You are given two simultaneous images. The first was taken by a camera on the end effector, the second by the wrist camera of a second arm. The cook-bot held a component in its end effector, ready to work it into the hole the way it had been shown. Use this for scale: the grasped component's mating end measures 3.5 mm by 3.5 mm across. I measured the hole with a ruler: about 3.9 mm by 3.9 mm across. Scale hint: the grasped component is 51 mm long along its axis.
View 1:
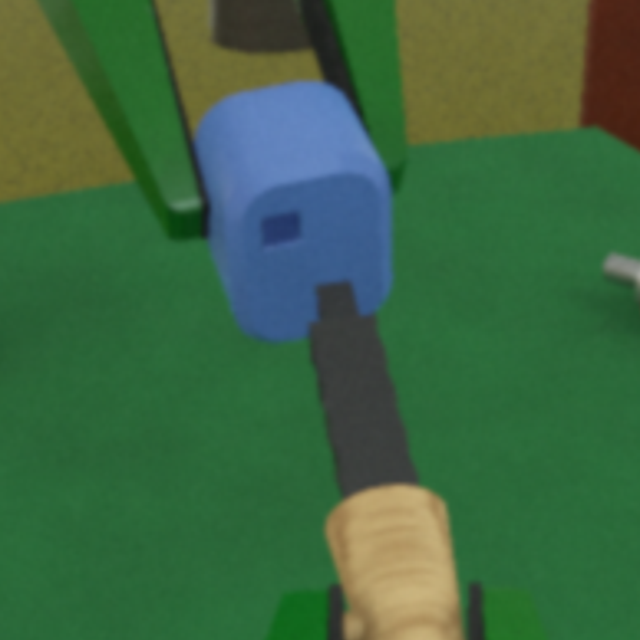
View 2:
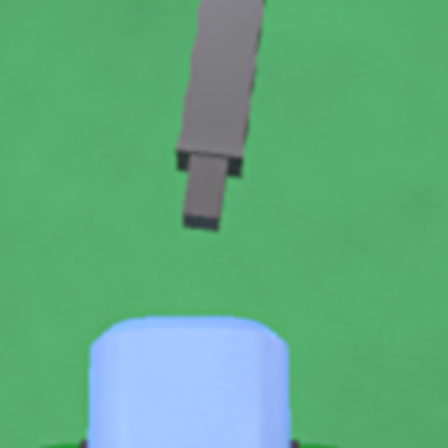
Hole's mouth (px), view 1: [282, 230]
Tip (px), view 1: [333, 295]
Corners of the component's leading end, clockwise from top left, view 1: [314, 284], [351, 279], [352, 307], [316, 311]
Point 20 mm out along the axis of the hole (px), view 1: [334, 353]
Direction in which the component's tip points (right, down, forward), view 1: [-0.18, -0.79, 0.59]
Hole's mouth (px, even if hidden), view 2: [224, 340]
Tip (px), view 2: [200, 223]
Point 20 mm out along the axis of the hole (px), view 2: [223, 148]
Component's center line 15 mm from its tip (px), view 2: [220, 87]
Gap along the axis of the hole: 11.9 mm
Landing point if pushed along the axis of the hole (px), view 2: [200, 340]
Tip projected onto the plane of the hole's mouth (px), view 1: [302, 225]
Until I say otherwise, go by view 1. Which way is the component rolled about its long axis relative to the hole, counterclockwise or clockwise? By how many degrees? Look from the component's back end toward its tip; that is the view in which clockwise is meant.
Hard to tell from this view: somewhere between 23 deg clockwise and 7 deg counterclockwise. A closer look or another angle would help.
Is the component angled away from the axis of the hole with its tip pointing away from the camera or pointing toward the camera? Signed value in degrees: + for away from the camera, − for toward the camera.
+3
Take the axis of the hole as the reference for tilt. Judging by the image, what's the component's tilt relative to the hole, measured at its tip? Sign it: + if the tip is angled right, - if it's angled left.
7°
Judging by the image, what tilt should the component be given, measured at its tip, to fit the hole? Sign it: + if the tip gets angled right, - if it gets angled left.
-7°
